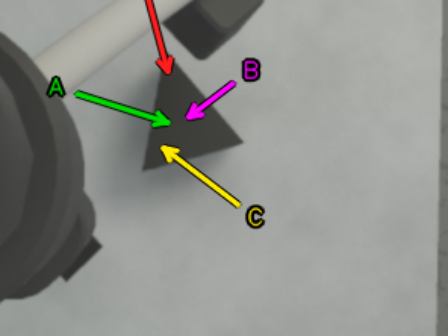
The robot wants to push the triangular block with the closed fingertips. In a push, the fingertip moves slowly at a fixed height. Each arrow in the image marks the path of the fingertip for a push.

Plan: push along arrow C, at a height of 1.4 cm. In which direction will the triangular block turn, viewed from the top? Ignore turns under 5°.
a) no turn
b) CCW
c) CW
c
